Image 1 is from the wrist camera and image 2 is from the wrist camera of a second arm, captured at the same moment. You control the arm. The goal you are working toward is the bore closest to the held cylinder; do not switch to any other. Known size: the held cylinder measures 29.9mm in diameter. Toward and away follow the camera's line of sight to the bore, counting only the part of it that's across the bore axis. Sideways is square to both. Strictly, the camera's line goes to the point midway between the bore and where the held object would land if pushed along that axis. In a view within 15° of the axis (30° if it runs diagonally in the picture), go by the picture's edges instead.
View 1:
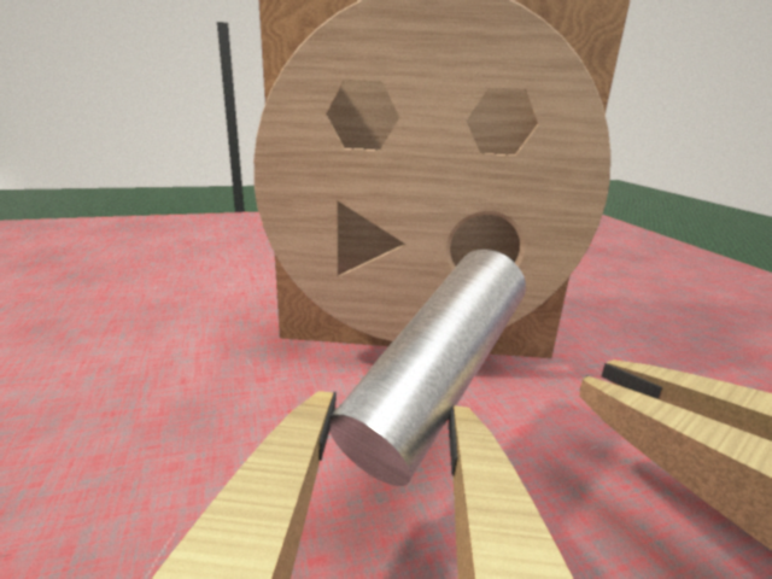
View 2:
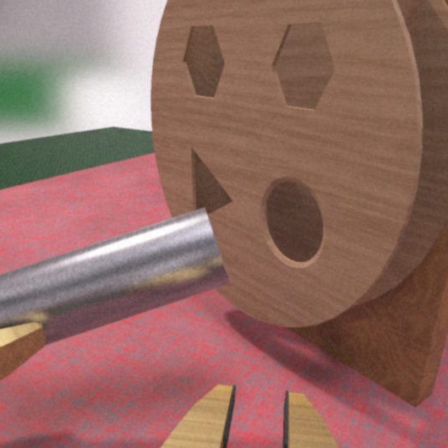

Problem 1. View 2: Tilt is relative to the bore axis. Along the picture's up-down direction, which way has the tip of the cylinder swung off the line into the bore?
Upward
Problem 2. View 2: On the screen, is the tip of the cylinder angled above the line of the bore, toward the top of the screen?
Yes
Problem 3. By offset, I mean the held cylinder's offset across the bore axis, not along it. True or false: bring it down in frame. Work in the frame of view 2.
False
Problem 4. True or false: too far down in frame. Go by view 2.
True
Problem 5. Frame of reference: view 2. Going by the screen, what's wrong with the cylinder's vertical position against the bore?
It's low
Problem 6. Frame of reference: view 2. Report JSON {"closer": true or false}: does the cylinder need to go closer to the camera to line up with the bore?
{"closer": true}
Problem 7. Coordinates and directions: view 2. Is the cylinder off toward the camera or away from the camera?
away from the camera
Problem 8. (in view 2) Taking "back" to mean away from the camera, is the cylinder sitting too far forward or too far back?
too far back
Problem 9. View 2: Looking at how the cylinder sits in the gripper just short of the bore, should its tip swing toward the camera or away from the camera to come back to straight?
Its tip should swing 33.6° away from the camera.
